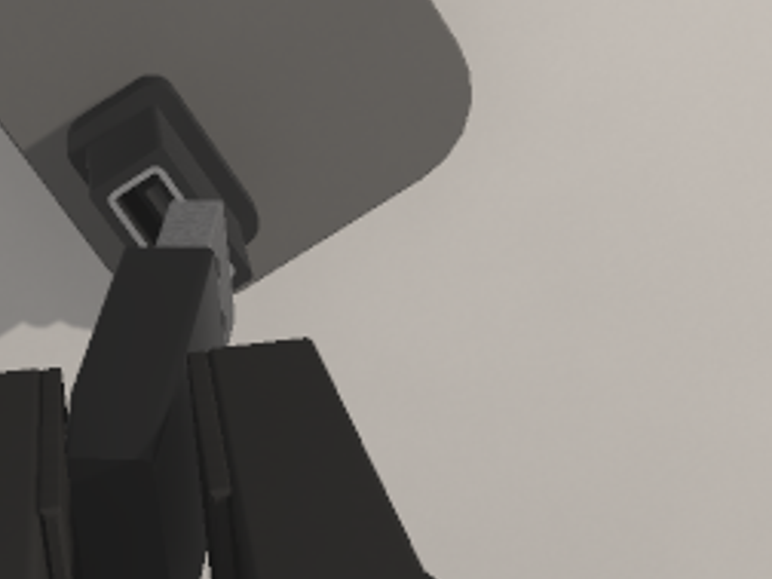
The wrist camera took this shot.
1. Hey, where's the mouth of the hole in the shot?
(171, 236)
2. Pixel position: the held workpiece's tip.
(203, 260)
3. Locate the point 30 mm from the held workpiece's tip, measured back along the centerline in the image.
(139, 484)
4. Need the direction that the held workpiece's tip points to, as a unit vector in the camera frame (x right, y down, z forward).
[0.21, -0.52, 0.83]
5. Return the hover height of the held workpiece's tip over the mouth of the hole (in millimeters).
12.2 mm
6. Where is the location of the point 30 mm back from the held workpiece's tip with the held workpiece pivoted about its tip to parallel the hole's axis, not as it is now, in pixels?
(237, 428)
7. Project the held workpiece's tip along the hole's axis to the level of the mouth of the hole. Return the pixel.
(193, 209)
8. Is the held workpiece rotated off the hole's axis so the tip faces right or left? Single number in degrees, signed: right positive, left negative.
14.4
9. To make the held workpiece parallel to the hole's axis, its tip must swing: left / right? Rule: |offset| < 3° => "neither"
Left
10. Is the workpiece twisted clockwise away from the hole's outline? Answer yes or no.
Yes
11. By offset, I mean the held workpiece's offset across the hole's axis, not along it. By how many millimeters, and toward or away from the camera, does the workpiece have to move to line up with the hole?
2.3 mm away from the camera.
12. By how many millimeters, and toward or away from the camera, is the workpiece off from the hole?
2.3 mm toward the camera.
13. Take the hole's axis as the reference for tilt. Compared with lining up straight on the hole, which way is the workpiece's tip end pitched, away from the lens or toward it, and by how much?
Toward the lens, 7.3°
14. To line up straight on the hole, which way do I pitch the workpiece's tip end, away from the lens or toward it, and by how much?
Away from the lens, 7.3°
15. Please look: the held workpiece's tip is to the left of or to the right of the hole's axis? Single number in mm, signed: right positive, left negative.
2.4
